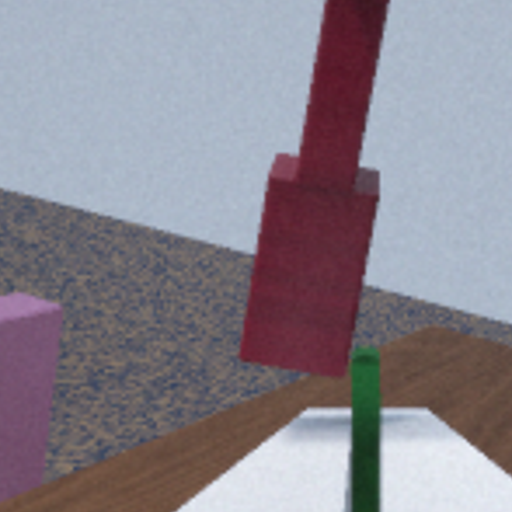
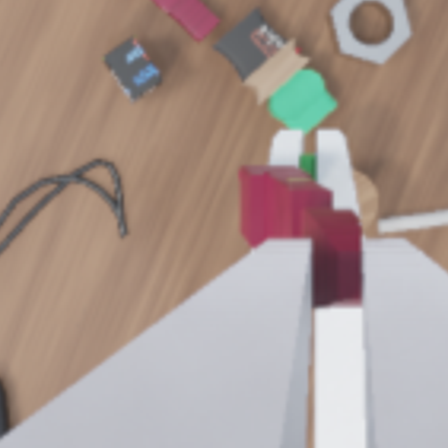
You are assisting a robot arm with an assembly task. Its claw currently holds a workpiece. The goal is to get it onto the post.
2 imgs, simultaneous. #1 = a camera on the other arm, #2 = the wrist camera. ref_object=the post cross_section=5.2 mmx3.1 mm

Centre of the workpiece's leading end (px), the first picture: (294, 350)
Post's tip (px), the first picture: (365, 351)
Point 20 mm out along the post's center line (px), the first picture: (363, 163)
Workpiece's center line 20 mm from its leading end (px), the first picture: (328, 159)
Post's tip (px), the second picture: (307, 168)
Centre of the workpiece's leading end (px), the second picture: (268, 199)
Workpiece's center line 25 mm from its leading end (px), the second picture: (285, 215)
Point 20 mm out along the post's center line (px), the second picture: (302, 167)
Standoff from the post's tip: 1.6 mm
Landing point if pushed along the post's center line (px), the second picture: (268, 199)
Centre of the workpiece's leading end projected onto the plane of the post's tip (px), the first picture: (295, 364)

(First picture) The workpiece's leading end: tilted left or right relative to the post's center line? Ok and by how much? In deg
11° left

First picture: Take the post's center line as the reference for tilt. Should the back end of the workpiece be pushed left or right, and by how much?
Left, 11°

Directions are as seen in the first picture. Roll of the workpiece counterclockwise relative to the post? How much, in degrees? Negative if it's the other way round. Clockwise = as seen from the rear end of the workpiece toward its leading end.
+1

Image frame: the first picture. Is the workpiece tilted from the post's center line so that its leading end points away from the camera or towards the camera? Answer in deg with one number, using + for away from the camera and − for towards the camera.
+6

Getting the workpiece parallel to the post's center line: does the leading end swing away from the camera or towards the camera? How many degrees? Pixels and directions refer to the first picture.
6° towards

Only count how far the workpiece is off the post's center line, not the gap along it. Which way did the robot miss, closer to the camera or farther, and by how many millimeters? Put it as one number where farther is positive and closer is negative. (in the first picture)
-5.4 mm

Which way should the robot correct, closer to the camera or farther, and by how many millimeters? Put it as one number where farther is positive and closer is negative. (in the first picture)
+5.4 mm

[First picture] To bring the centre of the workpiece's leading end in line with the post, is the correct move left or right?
Right

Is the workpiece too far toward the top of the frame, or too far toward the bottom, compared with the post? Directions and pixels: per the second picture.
Too far toward the bottom

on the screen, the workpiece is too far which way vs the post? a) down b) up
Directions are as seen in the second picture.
a
